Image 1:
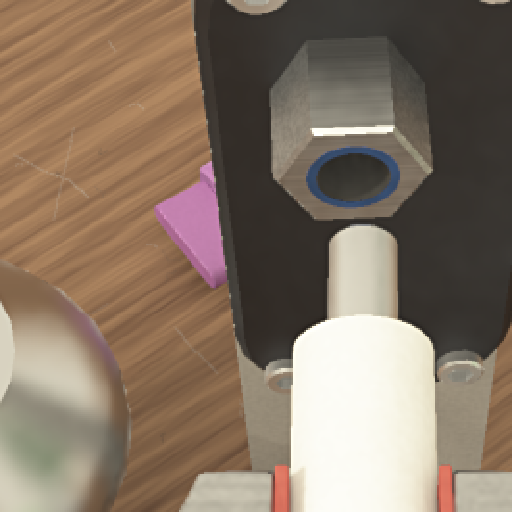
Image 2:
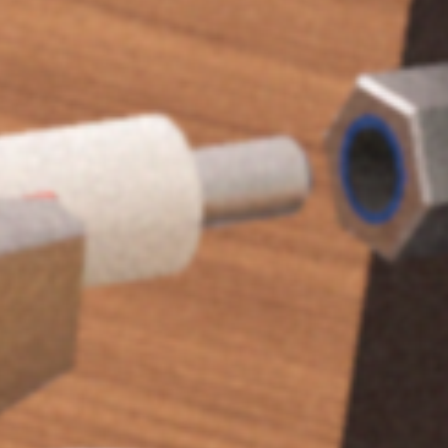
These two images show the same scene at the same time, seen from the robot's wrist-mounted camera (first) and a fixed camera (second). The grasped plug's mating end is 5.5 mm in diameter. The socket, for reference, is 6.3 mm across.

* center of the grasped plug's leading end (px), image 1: [363, 238]
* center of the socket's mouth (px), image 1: [353, 177]
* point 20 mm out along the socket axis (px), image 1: [365, 379]
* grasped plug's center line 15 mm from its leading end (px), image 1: [363, 398]
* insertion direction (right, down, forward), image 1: [-0.04, -0.87, 0.49]
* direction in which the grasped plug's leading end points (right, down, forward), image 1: [0.01, -0.89, 0.46]
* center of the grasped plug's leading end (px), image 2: [297, 174]
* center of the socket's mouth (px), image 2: [372, 169]
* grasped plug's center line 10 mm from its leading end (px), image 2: [173, 193]
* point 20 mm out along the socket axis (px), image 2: [135, 204]
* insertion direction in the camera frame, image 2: [0.89, -0.19, 0.43]
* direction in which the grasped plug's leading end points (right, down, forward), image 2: [0.91, -0.19, 0.37]
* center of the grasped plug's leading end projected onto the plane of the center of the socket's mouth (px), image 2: [377, 163]
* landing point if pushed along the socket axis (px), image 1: [358, 172]
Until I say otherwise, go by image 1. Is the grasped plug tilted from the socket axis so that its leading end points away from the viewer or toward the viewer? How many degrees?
2 degrees toward
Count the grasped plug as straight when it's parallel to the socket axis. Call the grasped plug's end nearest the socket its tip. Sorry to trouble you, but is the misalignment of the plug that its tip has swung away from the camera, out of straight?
No
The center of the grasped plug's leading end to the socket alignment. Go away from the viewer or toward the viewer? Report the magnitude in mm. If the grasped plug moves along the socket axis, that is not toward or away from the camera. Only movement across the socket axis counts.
1 mm away
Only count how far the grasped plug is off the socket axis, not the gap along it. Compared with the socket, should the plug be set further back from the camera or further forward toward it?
Further back
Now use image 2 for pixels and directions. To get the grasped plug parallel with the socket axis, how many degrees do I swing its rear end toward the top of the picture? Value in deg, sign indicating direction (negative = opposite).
0
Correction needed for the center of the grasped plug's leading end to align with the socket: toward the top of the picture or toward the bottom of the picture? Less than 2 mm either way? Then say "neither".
neither
